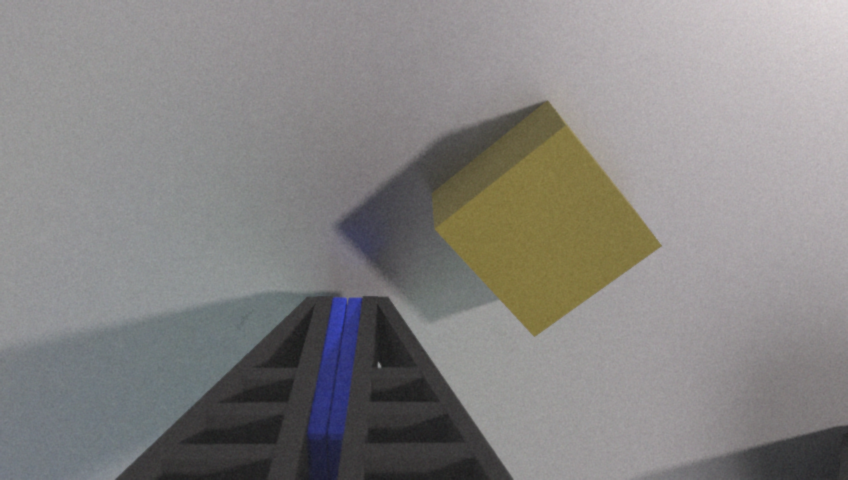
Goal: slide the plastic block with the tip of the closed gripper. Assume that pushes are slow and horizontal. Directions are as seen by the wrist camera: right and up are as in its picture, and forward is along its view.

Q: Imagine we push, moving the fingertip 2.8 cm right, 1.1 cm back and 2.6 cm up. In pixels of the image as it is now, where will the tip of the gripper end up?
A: (524, 165)

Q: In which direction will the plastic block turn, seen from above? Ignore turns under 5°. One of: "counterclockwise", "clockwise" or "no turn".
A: clockwise

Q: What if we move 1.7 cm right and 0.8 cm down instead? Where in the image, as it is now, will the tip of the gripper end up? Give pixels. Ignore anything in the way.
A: (447, 369)
